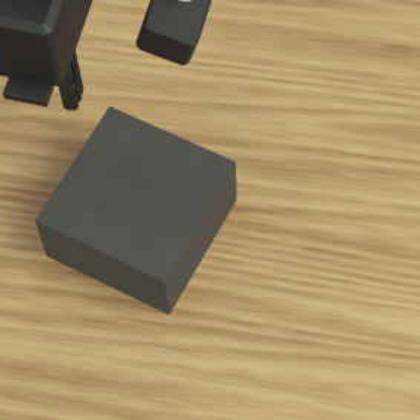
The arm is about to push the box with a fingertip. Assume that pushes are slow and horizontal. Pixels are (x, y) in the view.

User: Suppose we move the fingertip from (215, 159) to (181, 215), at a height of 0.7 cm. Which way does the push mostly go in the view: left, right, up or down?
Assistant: down

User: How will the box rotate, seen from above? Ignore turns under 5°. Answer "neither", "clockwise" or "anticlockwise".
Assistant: clockwise
